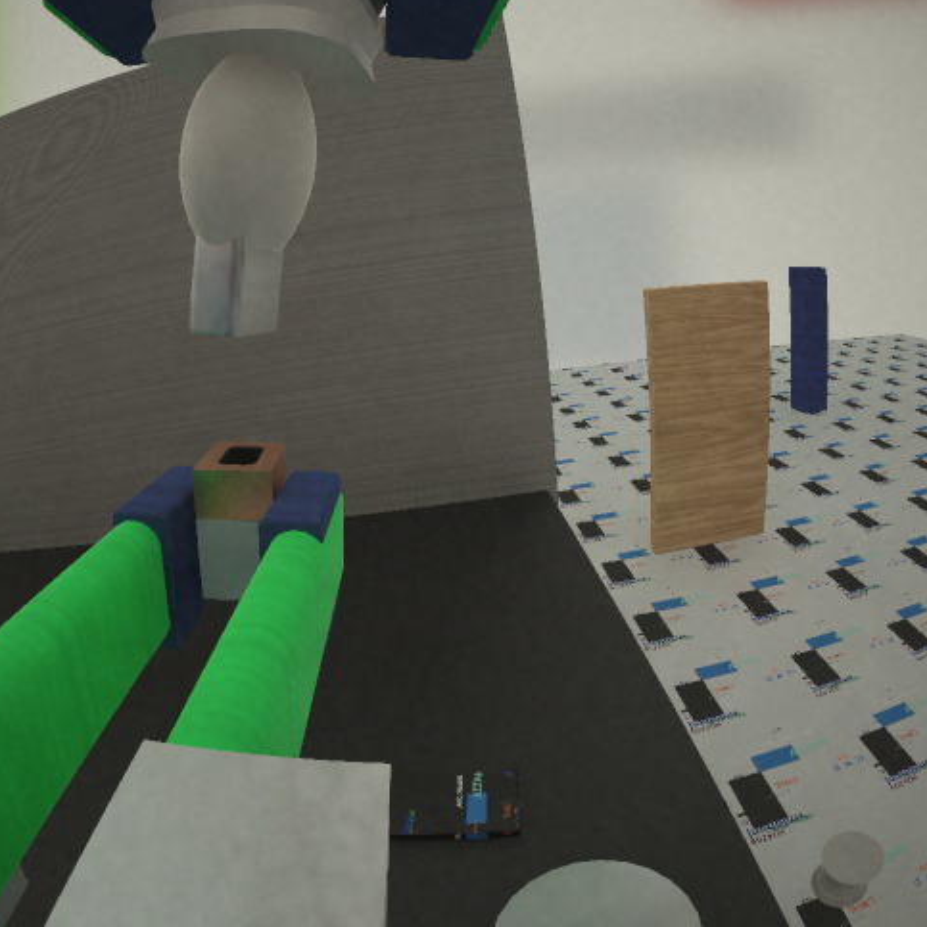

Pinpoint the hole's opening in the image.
(241, 455)

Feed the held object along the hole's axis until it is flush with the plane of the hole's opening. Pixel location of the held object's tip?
(244, 589)

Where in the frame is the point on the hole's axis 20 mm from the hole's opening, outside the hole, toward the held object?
(239, 341)

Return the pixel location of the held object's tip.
(234, 331)

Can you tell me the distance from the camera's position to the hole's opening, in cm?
11.4 cm

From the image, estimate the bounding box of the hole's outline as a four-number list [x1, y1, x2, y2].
[217, 446, 264, 464]

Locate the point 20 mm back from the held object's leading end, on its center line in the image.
(256, 115)

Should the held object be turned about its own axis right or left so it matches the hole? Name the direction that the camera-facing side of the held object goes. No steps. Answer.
Right

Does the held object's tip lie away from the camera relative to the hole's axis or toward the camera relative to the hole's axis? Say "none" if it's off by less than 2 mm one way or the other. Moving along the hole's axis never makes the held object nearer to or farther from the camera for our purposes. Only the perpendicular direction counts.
Toward

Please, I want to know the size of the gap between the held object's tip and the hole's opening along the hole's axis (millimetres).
26 mm

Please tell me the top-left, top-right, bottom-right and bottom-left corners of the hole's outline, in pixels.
(231, 446), (264, 446), (253, 464), (217, 463)

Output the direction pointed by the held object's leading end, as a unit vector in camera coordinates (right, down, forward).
[-0.11, 0.96, 0.24]

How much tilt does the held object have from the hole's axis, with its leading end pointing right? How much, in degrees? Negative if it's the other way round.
-4

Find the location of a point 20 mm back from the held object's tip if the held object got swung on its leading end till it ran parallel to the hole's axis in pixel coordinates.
(240, 115)

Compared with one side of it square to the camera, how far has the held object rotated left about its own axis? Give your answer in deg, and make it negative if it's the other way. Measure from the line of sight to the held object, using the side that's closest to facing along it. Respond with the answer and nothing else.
25
